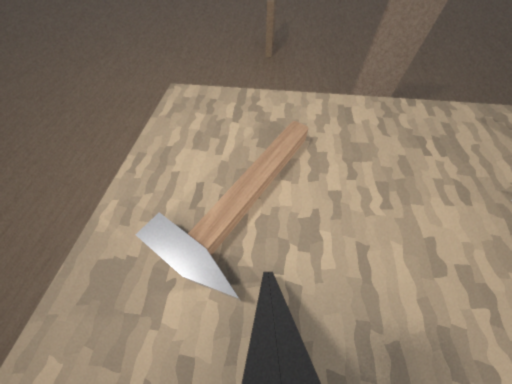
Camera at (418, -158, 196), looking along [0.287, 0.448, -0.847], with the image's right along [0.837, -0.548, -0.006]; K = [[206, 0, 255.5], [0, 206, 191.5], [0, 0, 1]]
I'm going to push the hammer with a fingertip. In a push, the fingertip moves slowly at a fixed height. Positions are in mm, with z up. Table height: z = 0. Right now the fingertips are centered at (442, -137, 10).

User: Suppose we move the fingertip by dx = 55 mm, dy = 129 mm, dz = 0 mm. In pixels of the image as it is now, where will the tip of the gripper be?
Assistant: (243, 155)

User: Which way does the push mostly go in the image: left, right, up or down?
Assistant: up

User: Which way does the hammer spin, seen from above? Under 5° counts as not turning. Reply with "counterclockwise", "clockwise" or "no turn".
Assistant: counterclockwise
